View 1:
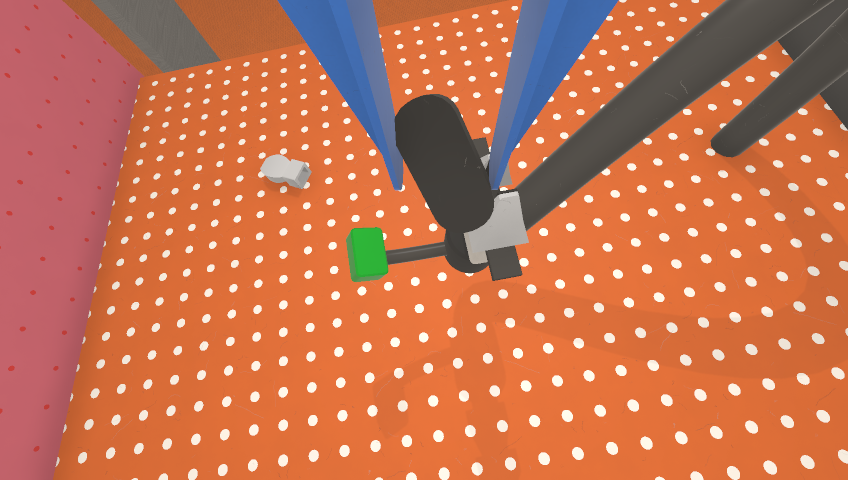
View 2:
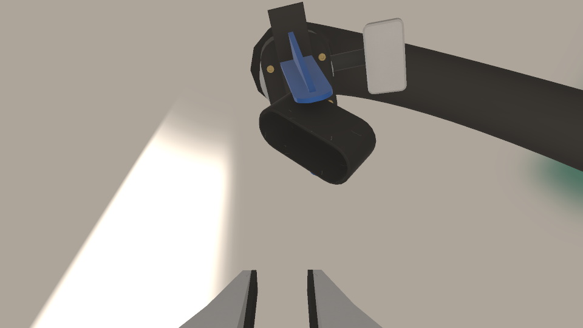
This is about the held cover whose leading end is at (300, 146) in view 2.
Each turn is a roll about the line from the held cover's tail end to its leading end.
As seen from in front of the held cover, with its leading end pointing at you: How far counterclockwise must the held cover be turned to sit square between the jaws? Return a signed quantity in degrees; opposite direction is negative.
26

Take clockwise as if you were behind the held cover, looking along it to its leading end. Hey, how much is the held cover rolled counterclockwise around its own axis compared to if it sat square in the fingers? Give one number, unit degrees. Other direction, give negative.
26

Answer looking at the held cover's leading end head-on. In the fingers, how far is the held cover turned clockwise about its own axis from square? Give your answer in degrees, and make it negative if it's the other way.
26
